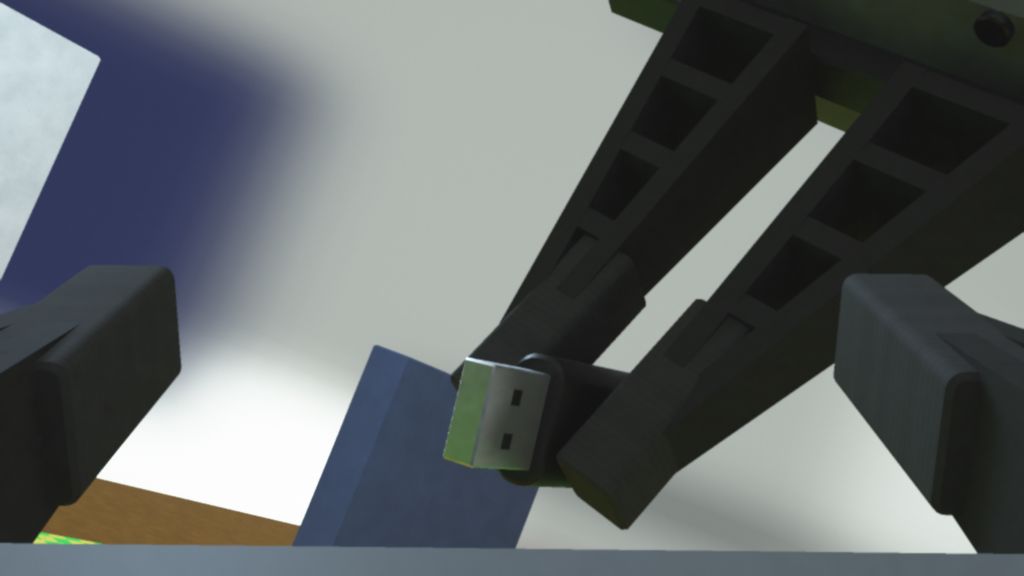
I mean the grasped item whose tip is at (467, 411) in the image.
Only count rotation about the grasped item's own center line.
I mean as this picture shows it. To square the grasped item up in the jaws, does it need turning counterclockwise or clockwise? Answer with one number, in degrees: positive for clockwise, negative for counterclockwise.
17

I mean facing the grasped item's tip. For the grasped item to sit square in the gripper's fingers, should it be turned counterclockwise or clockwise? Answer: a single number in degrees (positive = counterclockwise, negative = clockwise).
-17

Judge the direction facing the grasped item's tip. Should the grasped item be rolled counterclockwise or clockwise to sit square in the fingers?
Clockwise
